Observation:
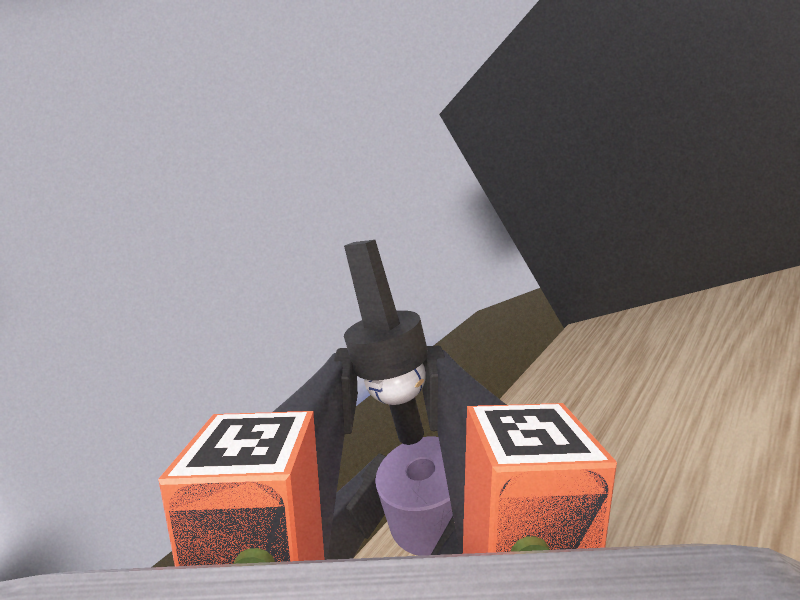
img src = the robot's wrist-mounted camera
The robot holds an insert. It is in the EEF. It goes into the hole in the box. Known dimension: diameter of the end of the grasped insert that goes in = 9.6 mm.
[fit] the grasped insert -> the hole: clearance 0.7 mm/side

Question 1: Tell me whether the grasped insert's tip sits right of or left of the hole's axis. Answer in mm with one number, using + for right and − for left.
-0.1
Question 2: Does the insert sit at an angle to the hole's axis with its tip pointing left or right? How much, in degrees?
0°
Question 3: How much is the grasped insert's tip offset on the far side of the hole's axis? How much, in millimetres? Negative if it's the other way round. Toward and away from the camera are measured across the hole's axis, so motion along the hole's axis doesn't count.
0.0
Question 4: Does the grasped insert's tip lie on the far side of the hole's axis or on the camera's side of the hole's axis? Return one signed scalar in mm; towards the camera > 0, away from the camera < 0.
0.0
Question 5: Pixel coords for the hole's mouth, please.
(420, 468)
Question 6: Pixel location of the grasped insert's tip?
(411, 436)
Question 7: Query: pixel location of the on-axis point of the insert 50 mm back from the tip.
(377, 310)
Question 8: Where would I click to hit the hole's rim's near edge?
(423, 478)
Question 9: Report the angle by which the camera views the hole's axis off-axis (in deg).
49°
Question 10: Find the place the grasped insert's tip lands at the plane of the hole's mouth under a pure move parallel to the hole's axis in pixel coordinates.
(420, 468)
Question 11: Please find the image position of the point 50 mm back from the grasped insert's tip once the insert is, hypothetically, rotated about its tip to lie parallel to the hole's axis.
(377, 310)
